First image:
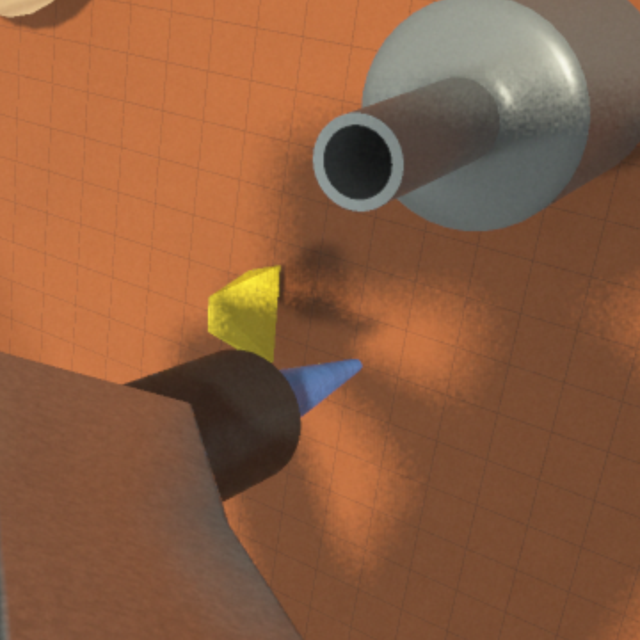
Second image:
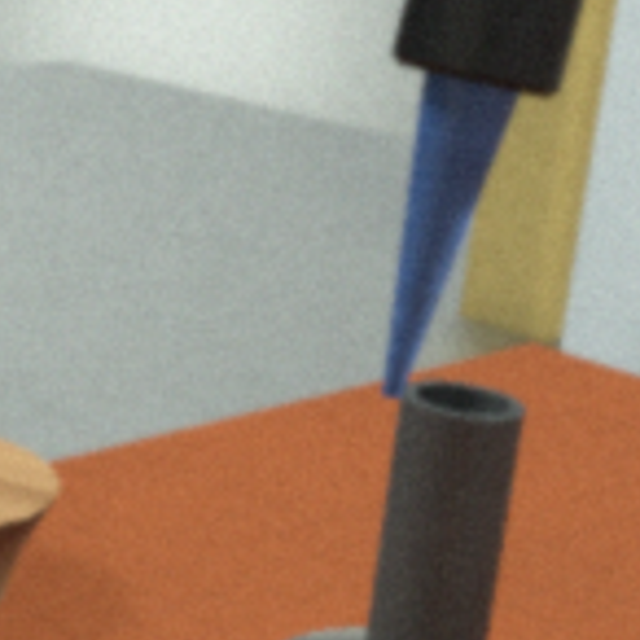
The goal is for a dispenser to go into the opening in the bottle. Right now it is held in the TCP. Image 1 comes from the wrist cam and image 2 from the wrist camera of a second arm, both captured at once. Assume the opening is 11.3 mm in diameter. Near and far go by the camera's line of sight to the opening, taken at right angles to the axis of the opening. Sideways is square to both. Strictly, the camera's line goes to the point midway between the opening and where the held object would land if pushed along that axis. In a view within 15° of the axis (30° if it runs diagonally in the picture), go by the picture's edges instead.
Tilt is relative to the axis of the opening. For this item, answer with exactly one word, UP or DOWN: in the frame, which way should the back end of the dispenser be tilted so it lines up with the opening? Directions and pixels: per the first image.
DOWN

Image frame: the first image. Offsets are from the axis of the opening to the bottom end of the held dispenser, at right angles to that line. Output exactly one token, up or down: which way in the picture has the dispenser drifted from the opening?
down

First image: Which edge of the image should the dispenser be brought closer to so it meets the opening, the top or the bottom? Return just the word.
top

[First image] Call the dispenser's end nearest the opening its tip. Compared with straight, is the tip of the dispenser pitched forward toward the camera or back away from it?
The tip is pitched back away from the camera.

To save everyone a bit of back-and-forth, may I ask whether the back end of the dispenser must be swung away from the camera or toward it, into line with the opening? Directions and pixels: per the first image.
Away

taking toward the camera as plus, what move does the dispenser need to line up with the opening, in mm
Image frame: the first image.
+12 mm
